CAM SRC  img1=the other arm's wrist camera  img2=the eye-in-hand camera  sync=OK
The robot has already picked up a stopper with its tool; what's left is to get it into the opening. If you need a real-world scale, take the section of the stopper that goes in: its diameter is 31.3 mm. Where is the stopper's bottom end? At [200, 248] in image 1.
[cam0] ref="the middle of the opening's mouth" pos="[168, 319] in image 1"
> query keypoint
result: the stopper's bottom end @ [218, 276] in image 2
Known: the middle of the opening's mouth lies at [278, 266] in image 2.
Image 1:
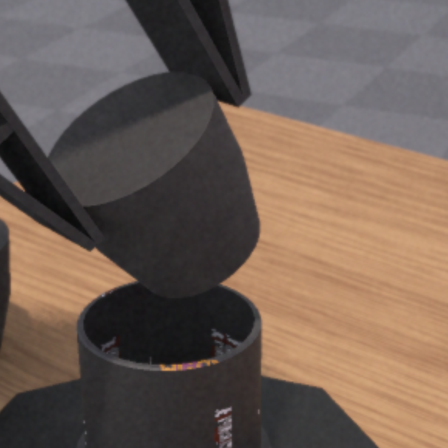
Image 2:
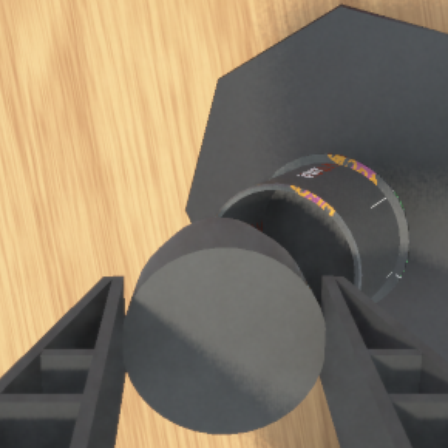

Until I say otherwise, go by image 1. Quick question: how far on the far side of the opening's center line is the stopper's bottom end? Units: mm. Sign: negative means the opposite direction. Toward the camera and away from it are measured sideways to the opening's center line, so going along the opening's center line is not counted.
4.4
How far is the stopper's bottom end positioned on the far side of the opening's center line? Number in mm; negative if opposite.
4.4
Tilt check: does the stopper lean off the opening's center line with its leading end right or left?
Right
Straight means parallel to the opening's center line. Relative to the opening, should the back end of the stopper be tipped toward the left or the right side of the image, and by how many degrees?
Toward the right side, 26 degrees
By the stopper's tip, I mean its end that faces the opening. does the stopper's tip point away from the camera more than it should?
yes
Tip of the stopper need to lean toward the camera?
Yes
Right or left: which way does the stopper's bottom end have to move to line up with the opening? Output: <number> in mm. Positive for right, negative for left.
-6.2
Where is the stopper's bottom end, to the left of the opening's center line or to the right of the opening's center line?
Right
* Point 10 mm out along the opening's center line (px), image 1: [167, 271]
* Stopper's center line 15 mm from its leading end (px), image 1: [162, 191]
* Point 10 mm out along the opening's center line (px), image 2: [258, 279]
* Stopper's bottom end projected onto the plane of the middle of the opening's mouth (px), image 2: [245, 260]
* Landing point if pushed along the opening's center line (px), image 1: [201, 307]
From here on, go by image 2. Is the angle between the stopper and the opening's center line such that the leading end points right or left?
Left
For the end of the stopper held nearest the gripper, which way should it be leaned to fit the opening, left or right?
left
